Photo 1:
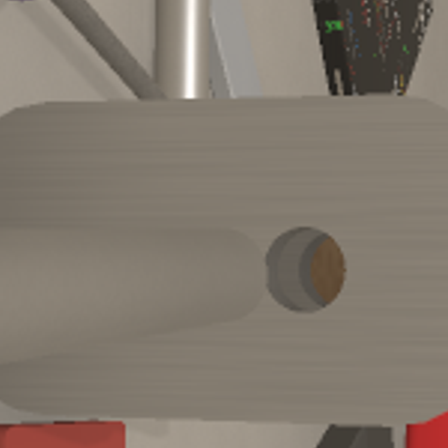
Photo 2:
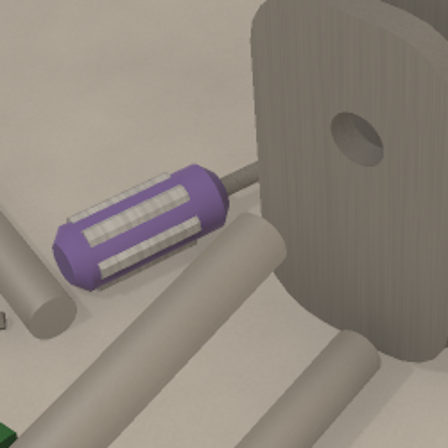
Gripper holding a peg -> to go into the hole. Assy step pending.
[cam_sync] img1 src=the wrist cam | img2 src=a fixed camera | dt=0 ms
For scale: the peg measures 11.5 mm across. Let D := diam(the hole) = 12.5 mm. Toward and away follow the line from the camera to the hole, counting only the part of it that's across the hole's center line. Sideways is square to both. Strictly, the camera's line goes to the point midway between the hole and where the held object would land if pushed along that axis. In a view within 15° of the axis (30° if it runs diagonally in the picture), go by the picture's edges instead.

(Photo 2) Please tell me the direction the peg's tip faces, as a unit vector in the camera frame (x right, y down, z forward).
[0.57, -0.59, 0.56]
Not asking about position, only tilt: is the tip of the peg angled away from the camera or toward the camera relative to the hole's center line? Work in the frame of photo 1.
Toward
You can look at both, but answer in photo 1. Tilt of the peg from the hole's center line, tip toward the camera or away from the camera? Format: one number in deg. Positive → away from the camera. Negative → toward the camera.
-1.6
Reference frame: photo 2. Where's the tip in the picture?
(260, 238)
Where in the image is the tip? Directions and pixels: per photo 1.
(223, 275)
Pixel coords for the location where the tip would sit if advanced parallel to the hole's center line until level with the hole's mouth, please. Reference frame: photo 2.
(360, 145)
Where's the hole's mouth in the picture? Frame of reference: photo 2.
(357, 139)
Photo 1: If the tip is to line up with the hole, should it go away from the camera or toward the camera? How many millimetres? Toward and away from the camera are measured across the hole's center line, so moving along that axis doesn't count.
0.9 mm toward
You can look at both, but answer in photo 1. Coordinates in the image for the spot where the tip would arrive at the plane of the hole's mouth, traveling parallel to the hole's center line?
(298, 275)
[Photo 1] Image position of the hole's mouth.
(304, 269)
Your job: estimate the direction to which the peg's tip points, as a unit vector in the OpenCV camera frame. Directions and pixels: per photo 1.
[0.25, -0.04, 0.97]
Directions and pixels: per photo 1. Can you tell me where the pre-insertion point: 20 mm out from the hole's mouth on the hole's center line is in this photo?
(259, 269)
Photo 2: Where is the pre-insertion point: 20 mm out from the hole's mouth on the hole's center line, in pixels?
(294, 198)
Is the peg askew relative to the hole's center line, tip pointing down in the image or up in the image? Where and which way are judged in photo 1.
Up
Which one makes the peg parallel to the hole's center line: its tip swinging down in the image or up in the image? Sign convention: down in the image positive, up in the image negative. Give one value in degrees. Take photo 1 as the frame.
+2.0
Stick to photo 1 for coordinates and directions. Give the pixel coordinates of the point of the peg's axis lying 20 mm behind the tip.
(153, 281)
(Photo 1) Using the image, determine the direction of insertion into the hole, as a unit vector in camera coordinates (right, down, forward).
[0.22, -0.01, 0.98]
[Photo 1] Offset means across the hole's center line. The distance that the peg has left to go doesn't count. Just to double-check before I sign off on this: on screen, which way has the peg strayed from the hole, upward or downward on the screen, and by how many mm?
Downward, 0.8 mm
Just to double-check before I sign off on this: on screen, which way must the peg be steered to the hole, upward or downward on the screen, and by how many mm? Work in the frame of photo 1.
Upward, 0.8 mm
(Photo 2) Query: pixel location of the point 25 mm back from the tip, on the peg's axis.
(175, 326)
